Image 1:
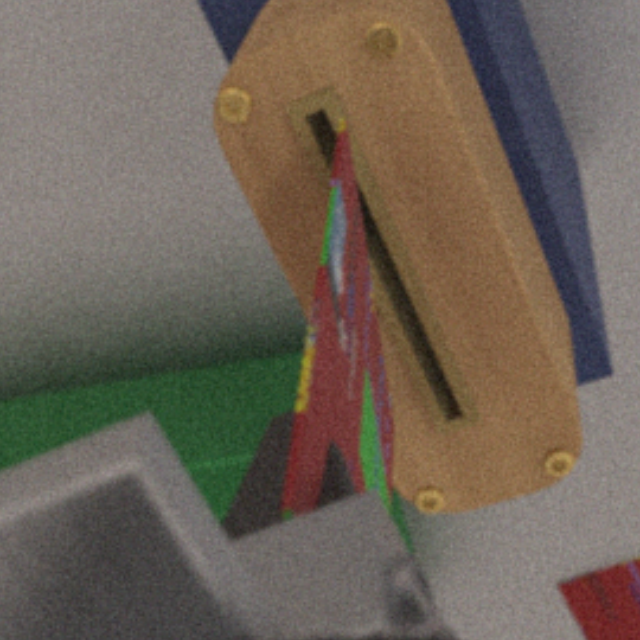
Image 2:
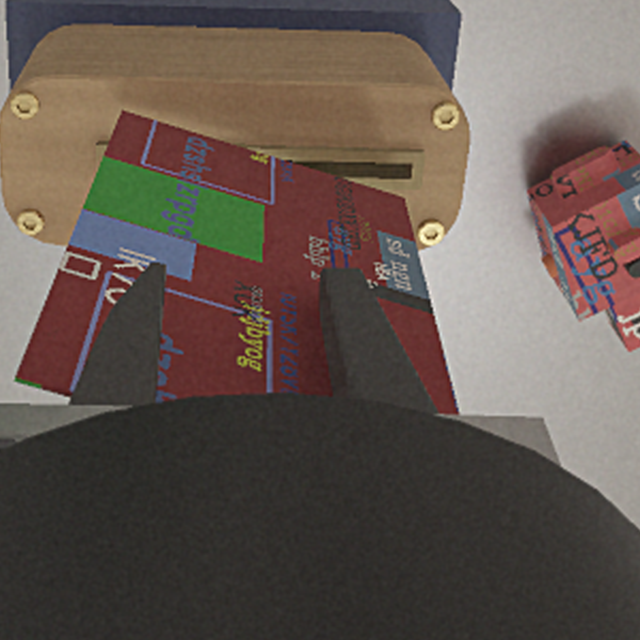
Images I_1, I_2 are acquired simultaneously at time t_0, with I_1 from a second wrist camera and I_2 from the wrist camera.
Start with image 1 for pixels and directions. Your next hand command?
Swing the grasped card's back end 3° left and 2° to the near side, pivoting on its tip. Twist it 16° counterclockwise, as seen from its back end. Move the grasped card 2.9 mm right and 1.1 mm to the near side. Then guide it straight in.
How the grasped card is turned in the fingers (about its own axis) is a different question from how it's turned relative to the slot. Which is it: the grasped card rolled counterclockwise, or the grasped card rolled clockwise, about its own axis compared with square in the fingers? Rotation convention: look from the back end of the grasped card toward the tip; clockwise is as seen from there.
Clockwise
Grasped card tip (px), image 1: [369, 285]
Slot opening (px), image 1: [389, 277]
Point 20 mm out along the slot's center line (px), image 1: [380, 340]
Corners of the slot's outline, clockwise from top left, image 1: [304, 116], [324, 108], [464, 416], [446, 422]
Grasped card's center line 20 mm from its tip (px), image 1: [364, 356]
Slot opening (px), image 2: [259, 167]
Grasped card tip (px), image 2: [263, 155]
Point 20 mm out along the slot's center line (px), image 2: [264, 211]
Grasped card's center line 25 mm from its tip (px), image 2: [261, 213]
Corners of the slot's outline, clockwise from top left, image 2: [107, 155], [412, 163], [411, 179], [107, 171]
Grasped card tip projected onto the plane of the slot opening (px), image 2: [263, 152]
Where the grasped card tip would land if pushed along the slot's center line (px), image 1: [370, 280]
